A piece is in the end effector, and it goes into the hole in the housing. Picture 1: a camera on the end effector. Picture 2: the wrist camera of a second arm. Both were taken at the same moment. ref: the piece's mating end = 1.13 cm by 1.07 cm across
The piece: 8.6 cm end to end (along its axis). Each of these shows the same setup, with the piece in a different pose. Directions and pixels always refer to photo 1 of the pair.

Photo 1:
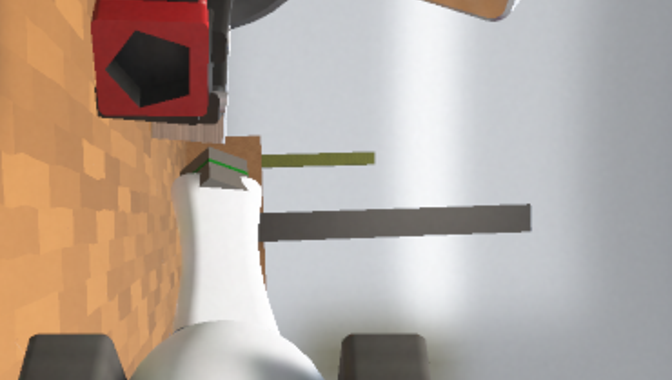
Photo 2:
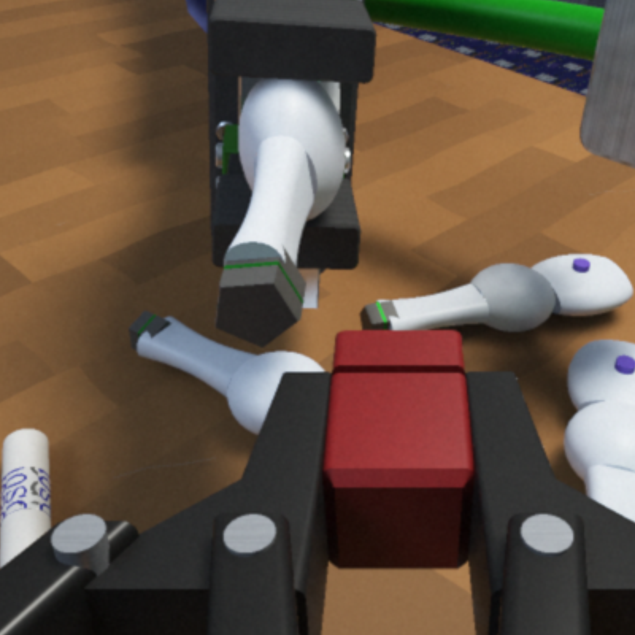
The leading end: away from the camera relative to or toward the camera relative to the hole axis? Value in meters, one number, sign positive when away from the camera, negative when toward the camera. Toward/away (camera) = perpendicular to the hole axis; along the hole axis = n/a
0.0184
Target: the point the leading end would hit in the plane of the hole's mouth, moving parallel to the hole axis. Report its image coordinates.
(214, 167)
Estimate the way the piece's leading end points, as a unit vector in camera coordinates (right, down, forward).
[-0.11, -0.68, 0.73]

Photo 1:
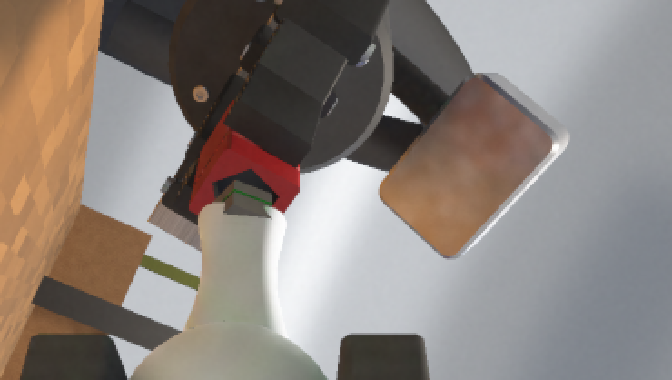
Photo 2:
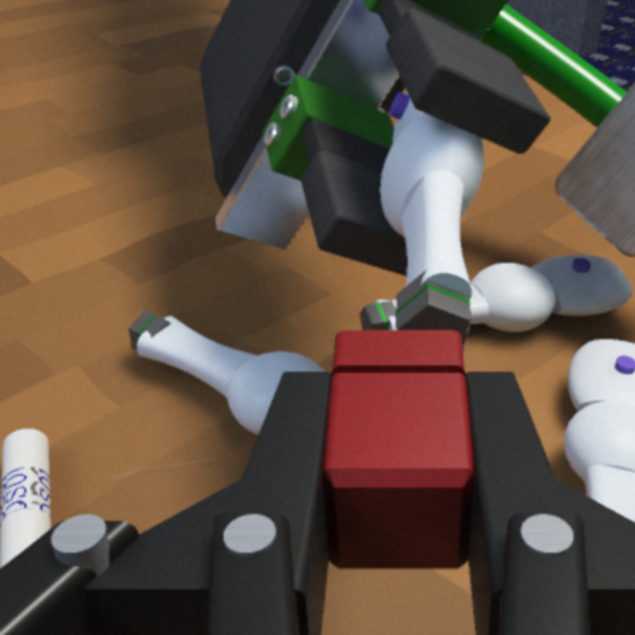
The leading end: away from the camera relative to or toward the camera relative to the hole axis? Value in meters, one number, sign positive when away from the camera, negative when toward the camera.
-0.0060
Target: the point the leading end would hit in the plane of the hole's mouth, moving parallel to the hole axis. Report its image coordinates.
(246, 172)
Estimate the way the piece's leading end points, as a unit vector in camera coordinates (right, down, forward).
[-0.02, -0.55, 0.84]

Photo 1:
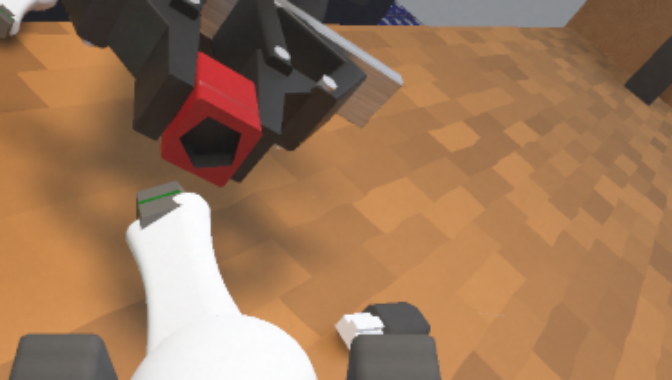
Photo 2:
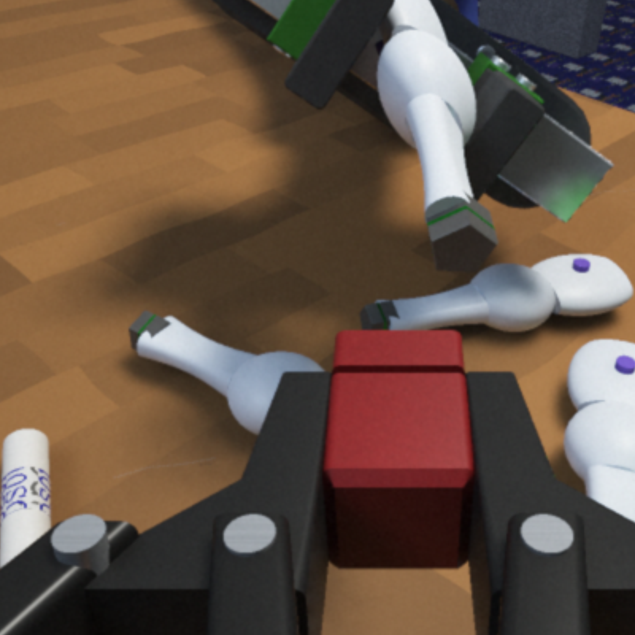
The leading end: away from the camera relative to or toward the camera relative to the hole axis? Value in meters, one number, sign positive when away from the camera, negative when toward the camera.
-0.0054
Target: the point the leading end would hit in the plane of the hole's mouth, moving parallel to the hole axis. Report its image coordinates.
(168, 121)
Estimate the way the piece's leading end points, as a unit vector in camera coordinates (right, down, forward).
[-0.27, -0.54, 0.80]

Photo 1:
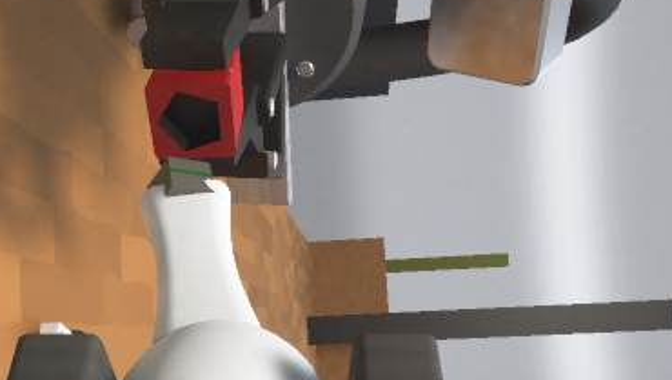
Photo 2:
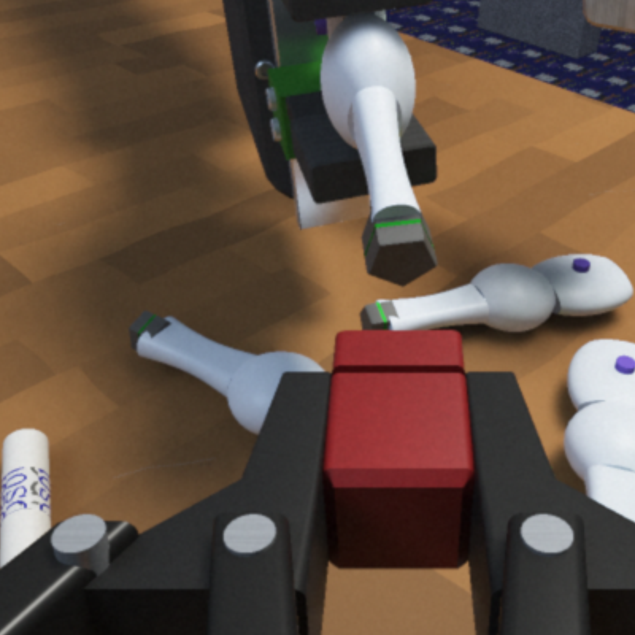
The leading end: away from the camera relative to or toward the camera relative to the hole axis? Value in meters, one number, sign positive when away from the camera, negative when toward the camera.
-0.0012
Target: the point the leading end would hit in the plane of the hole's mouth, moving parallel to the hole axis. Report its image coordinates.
(199, 118)
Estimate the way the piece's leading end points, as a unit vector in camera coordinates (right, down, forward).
[-0.20, -0.65, 0.73]
